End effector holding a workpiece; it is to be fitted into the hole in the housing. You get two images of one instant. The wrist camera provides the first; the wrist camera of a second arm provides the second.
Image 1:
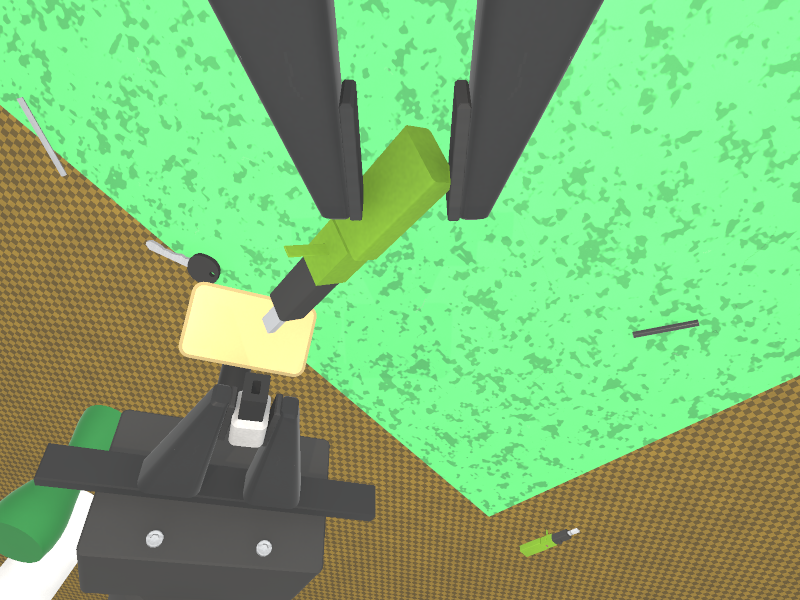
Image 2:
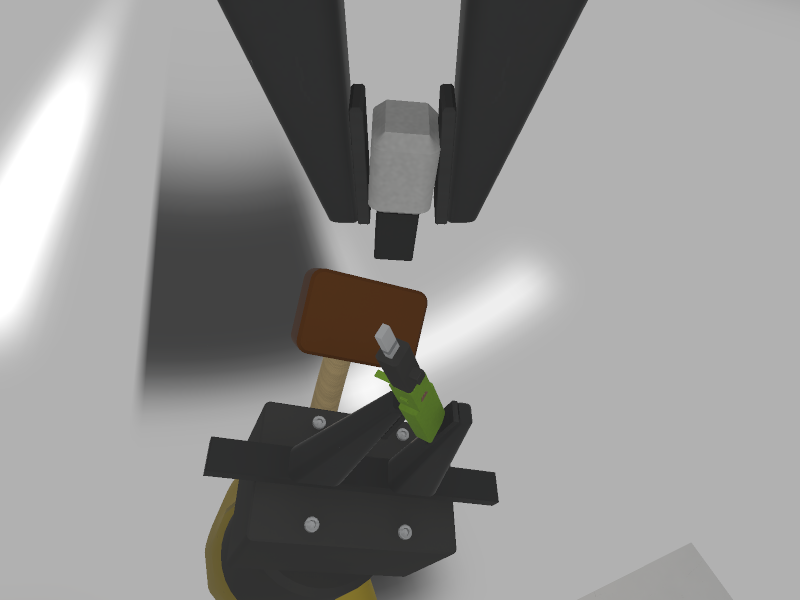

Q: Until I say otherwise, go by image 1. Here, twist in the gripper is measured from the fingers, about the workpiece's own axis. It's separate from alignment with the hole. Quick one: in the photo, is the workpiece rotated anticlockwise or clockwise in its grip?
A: It's rotated anticlockwise in its grip.

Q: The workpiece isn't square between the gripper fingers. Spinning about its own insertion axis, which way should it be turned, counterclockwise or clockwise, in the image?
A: clockwise

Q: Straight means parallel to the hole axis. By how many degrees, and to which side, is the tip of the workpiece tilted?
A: 19° to the left

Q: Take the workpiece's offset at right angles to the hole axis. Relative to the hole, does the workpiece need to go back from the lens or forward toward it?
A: Back from the lens, 2.8 mm.

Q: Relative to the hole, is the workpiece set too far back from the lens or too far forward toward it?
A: Too far forward toward the lens, 2.8 mm.

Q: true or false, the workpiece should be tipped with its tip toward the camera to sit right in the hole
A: true

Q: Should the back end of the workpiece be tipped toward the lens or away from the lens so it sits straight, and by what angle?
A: Away from the lens, 5°

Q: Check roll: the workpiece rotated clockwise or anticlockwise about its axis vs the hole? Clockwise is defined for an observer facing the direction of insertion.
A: anticlockwise
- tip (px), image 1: [268, 325]
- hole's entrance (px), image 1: [256, 387]
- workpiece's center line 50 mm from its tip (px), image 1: [409, 177]
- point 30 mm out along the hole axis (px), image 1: [271, 314]
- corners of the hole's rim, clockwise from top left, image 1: [253, 380], [261, 381], [259, 394], [251, 393]
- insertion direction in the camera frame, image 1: [-0.30, 0.63, 0.72]
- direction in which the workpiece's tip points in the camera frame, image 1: [-0.59, 0.47, 0.66]
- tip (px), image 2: [382, 331]
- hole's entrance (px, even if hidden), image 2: [393, 242]
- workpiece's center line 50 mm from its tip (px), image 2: [427, 417]
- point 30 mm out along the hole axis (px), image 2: [382, 342]
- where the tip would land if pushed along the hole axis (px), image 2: [392, 230]
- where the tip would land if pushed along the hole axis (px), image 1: [254, 396]

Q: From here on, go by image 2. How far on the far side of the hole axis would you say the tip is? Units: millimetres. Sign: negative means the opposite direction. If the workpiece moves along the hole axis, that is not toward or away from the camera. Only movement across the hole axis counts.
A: 2.8
